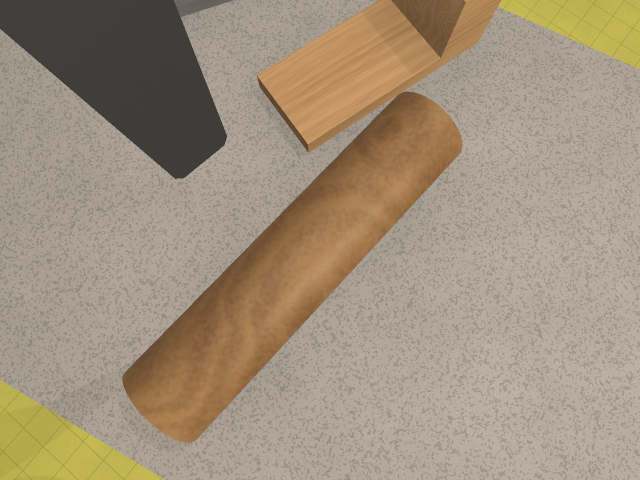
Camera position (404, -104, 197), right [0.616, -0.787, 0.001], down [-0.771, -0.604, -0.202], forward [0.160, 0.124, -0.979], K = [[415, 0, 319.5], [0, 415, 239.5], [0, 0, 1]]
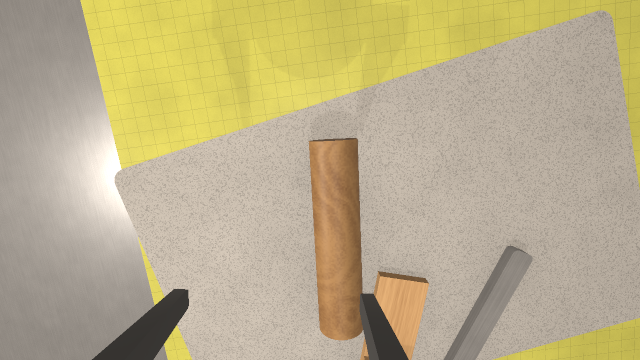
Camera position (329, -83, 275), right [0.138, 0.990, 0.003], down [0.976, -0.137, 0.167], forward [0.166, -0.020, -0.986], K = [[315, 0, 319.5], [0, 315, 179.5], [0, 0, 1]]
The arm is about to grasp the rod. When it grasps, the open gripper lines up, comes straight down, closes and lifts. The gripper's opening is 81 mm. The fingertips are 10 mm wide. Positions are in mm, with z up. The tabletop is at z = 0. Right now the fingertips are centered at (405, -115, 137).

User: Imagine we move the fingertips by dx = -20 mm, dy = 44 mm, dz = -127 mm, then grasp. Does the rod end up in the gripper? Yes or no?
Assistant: Yes

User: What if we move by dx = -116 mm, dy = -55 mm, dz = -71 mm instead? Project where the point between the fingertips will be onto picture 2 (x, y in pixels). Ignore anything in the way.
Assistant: (175, 84)

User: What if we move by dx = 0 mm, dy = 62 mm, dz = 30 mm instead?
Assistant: (425, 321)
